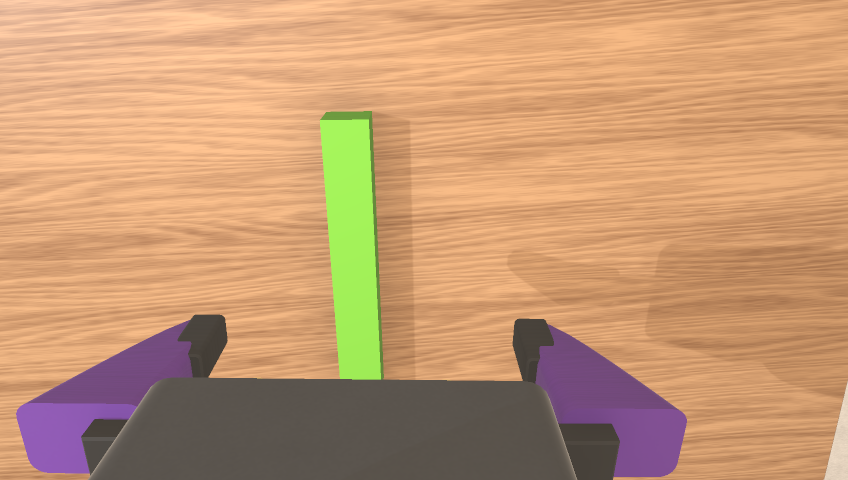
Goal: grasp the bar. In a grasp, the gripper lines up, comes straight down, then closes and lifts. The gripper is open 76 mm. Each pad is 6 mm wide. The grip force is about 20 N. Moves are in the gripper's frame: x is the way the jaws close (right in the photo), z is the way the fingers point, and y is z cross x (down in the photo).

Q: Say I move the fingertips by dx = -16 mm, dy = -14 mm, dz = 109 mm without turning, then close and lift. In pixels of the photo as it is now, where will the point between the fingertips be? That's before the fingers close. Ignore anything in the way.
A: (350, 168)

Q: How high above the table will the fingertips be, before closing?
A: 5 mm

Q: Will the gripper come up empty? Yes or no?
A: No
